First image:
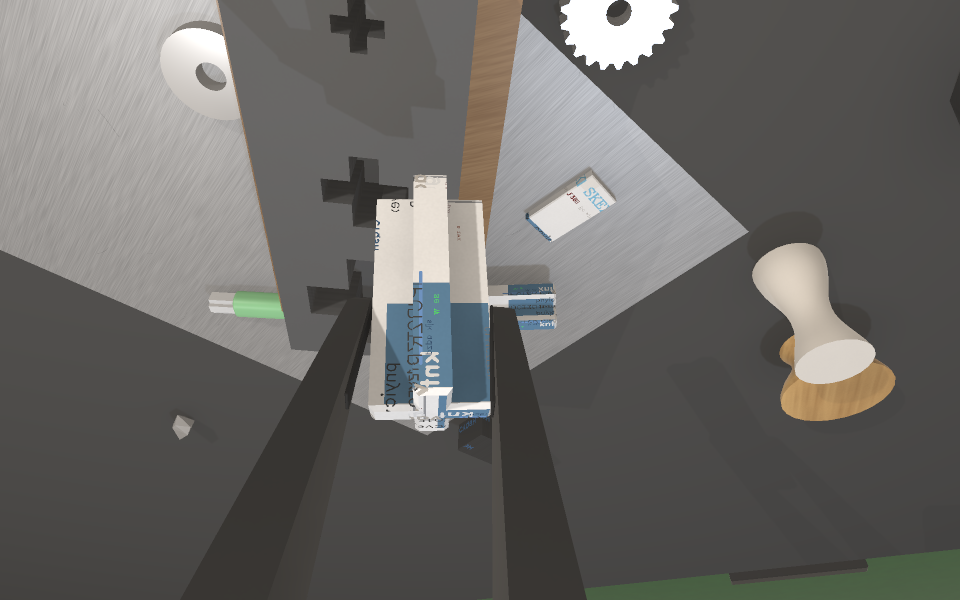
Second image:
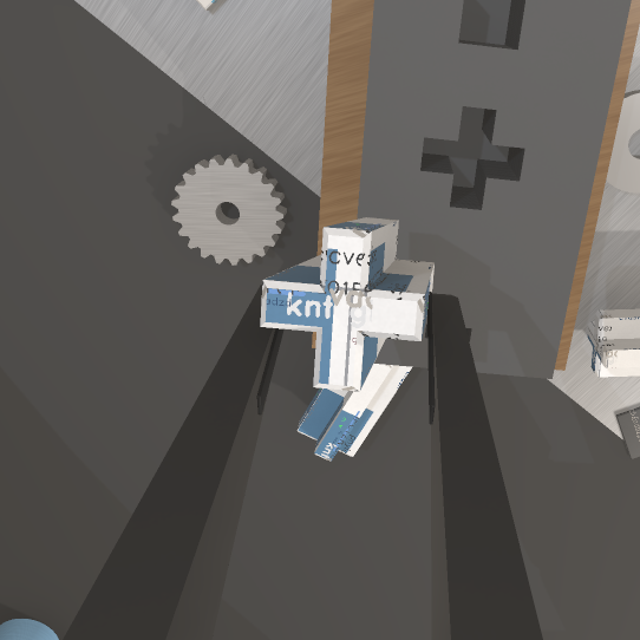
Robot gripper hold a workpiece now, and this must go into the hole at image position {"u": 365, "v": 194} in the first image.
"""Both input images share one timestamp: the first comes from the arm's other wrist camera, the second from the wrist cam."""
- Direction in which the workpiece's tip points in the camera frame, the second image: [0.05, -0.13, 0.99]
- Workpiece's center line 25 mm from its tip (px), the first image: [430, 282]
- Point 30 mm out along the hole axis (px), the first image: [350, 251]
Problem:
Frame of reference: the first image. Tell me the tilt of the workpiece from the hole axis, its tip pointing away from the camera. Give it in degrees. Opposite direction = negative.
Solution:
-13.2
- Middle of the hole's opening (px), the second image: [472, 159]
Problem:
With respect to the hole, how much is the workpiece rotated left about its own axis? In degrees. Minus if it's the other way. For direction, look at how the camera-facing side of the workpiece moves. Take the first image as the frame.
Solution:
1.8
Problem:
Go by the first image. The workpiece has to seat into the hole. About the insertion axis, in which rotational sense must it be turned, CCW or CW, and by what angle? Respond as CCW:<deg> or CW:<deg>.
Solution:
CW:1.8
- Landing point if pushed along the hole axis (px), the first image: [438, 138]
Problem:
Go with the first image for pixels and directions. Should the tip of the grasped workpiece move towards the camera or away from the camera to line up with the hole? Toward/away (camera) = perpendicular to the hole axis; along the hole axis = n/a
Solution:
Away
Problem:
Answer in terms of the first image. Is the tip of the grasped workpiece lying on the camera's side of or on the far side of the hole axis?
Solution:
Camera's side
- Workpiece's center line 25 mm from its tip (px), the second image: [366, 285]
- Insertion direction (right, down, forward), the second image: [-0.02, -0.38, 0.93]
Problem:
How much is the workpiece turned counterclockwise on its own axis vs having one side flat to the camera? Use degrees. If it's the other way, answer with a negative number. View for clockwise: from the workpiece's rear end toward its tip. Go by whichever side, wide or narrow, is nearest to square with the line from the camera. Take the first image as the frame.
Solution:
-0.6
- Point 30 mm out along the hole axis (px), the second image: [482, 183]
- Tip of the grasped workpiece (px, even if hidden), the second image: [378, 273]
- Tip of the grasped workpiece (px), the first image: [429, 206]
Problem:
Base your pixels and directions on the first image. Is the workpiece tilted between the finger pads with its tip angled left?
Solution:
Yes
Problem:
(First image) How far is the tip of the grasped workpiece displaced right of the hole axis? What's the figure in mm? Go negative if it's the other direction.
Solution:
20
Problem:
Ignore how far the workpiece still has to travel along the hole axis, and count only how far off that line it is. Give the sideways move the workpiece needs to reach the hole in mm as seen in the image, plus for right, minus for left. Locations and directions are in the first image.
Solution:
-20 mm
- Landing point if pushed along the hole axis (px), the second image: [383, 232]
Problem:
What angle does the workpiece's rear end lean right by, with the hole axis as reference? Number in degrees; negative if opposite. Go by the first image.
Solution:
7.6
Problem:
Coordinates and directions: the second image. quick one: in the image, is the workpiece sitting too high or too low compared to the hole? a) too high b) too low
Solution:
b
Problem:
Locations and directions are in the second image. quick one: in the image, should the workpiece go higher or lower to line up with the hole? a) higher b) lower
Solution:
a
